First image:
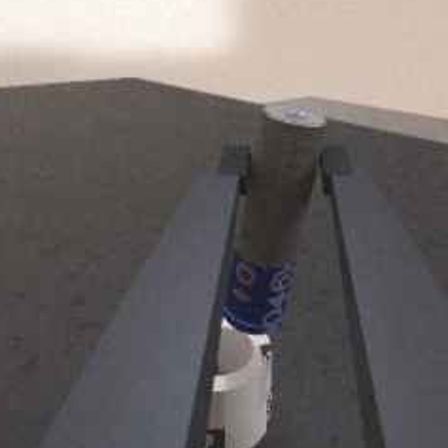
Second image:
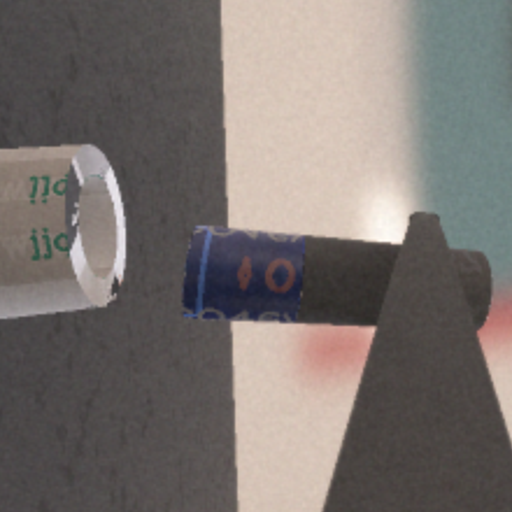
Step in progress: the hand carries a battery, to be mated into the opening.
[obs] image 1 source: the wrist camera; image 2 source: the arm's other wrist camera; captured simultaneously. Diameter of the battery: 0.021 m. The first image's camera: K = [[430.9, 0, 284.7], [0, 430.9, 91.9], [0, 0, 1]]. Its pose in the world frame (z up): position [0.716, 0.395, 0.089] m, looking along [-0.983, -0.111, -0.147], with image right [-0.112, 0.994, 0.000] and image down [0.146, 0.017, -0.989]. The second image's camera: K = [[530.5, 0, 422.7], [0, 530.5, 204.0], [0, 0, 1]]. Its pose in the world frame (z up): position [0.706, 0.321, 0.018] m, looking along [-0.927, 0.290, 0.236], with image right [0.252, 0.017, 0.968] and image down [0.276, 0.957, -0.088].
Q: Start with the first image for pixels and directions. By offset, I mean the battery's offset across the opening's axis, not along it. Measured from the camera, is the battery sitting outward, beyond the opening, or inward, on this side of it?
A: Inward

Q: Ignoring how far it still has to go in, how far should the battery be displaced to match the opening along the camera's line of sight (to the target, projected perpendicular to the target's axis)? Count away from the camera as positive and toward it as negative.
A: +5.1 mm

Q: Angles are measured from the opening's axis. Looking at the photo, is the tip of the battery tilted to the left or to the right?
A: To the left.

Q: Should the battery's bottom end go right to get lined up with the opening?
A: No

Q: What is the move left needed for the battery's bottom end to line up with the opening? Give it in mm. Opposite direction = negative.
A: 11.0

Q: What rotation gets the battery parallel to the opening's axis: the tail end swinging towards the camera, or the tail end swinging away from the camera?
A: Away

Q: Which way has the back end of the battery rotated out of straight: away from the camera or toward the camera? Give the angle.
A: Toward the camera, 3°

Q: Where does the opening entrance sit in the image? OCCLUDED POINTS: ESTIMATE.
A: [221, 350]

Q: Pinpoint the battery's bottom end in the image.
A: [252, 312]

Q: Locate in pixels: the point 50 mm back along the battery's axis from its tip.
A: [281, 174]

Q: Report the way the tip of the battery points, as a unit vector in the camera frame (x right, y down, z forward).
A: [-0.20, 0.96, 0.18]

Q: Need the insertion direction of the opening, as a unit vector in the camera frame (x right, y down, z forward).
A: [0.00, 0.99, 0.15]

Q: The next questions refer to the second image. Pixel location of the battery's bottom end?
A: [190, 271]

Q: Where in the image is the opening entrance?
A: [99, 225]

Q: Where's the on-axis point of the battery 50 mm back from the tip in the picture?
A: [403, 285]

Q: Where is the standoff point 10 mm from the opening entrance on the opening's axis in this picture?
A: [150, 221]

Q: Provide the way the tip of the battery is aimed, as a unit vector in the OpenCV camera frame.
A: [-0.95, -0.11, -0.28]

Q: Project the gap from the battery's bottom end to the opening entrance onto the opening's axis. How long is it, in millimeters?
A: 17.0 mm

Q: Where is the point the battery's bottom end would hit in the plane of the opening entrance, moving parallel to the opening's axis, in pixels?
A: [106, 280]

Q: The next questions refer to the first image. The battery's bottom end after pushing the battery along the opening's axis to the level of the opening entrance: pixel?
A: [253, 358]

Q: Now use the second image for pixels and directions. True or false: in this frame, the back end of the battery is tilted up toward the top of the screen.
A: False

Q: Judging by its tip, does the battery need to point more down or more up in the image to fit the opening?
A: down
